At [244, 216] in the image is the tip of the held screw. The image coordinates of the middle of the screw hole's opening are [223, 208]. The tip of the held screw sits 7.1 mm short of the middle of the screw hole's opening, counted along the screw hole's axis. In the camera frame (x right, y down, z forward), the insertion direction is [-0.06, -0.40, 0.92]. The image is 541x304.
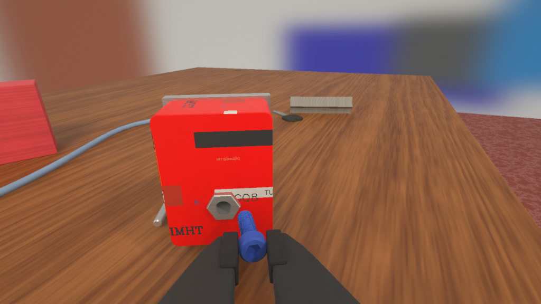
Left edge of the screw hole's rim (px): [215, 207]
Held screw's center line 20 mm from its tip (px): [252, 247]
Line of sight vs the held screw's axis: 30°
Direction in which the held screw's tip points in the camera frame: [-0.20, -0.28, 0.94]
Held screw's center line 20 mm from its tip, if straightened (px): [244, 253]
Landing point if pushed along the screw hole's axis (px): [244, 206]
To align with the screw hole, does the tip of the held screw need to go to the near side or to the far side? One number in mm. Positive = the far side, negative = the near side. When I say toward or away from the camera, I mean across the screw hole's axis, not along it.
1.2
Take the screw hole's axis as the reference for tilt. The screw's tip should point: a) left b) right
b
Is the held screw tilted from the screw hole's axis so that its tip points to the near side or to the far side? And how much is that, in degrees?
Far side, 7°
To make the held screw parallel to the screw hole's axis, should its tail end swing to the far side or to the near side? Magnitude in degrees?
Far side, 7°
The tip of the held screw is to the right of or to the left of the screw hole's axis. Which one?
Right
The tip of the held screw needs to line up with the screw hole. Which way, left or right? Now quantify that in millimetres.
Left, 8.7 mm
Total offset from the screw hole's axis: 8.8 mm
